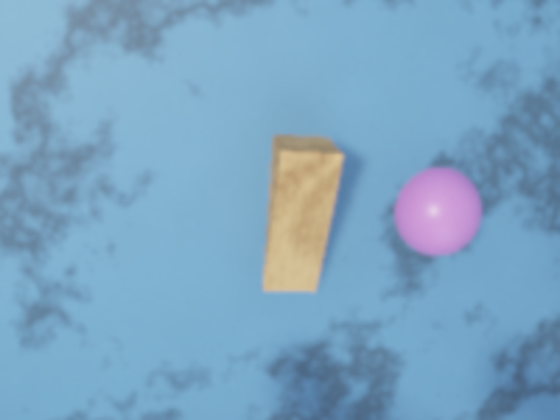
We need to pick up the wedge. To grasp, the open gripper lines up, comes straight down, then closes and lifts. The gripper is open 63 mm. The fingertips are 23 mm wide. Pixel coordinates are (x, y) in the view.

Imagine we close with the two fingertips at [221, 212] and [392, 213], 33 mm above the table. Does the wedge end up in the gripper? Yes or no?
No
